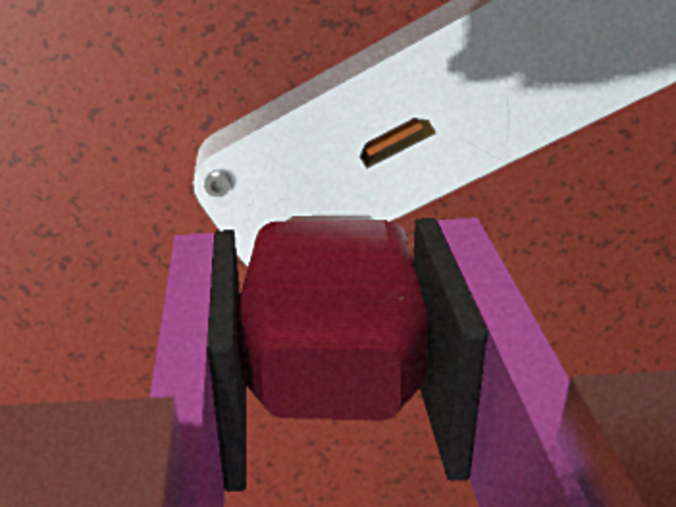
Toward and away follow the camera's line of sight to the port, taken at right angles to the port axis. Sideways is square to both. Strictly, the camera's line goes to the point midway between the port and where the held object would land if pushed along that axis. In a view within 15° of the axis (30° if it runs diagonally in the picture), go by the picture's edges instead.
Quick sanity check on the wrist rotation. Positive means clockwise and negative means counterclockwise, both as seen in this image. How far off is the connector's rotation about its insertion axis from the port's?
27.3°

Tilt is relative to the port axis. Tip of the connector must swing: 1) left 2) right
1

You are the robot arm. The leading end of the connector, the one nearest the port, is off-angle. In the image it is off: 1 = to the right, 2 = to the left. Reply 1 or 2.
1

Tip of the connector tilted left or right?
Right

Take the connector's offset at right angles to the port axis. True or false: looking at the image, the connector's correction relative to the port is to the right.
True

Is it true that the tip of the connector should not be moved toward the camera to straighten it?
No

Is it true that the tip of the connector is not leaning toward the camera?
Yes

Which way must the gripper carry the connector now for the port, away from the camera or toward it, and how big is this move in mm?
Away from the camera, 14 mm.

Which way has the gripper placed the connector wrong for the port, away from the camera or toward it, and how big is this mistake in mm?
Toward the camera, 14 mm.

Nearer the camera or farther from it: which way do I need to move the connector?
Farther from it.
